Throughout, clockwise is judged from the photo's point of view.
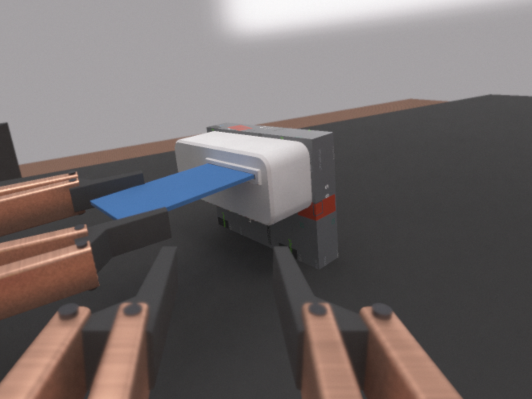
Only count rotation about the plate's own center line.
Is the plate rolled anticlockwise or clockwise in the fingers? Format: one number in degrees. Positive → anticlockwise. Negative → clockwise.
+6
